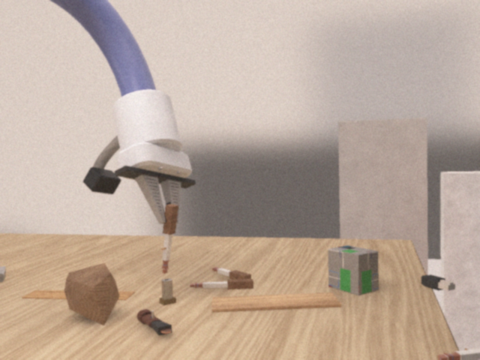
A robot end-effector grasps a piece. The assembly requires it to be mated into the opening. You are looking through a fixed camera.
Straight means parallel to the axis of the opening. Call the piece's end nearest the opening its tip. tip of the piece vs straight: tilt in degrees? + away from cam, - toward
+6°

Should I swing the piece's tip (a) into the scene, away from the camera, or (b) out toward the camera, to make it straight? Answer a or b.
b

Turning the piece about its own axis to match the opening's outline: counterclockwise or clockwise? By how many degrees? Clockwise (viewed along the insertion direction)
Unclear from this view: probably between 52 degrees clockwise and 28 degrees counterclockwise. I'd look again from closer, or from another side.

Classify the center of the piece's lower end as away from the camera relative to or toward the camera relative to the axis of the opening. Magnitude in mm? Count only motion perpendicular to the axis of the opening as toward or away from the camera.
Hard to tell from this view: probably between 9 mm toward and 11 mm away. A closer look or another angle would help.
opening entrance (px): (166, 279)
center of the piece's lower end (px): (164, 273)
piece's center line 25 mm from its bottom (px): (166, 252)
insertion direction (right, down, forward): [0.03, 1.00, 0.06]
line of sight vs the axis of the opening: 76 degrees
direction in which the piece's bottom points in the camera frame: [-0.13, 0.98, 0.13]
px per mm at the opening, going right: 0.9
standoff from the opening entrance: 8 mm
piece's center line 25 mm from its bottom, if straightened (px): (163, 251)
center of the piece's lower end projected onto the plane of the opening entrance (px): (164, 280)
